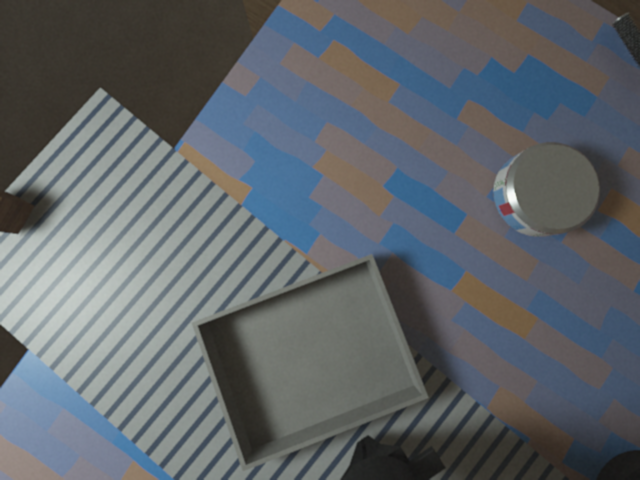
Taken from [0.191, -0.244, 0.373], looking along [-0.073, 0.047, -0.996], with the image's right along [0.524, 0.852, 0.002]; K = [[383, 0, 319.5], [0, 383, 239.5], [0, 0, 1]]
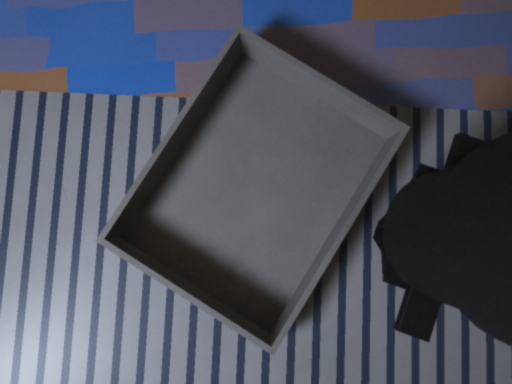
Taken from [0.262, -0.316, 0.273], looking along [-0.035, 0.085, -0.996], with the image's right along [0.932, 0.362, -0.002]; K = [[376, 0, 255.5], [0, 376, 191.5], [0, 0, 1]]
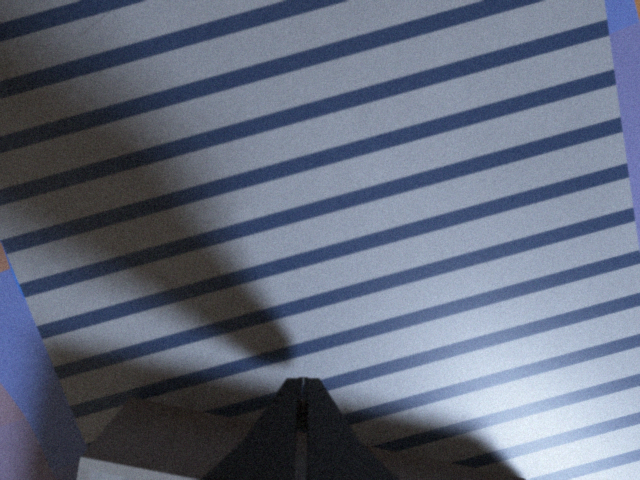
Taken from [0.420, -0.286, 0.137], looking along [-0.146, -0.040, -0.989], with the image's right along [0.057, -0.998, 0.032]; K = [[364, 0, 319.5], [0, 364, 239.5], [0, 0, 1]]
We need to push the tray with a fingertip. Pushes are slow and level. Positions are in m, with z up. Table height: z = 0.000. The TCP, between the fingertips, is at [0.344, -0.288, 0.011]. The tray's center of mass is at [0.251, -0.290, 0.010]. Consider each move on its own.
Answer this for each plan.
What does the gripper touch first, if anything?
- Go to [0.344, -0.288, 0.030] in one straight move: Nothing
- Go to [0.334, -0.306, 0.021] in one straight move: Nothing
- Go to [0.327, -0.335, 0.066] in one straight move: Nothing
